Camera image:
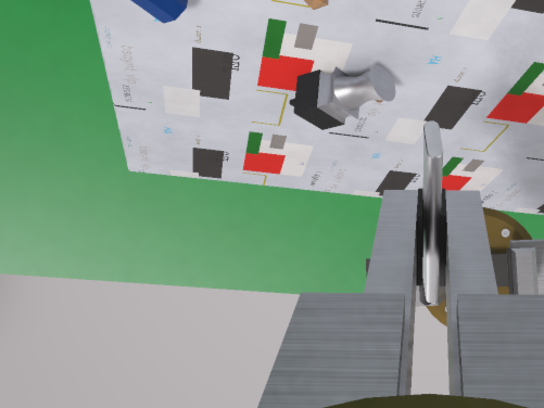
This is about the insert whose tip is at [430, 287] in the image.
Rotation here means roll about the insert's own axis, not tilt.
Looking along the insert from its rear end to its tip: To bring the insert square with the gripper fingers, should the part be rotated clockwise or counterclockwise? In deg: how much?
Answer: 7 degrees clockwise

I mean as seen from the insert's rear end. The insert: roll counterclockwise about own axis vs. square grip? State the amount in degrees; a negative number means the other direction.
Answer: +7
